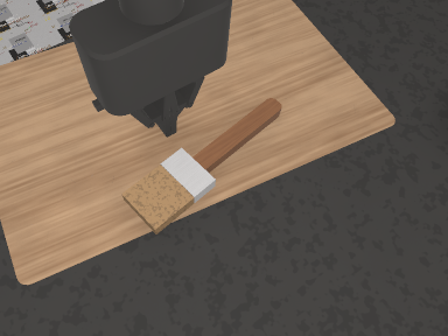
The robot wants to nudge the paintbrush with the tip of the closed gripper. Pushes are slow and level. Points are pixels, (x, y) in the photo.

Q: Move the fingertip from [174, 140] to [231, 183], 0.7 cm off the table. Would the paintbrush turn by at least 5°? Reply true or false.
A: true
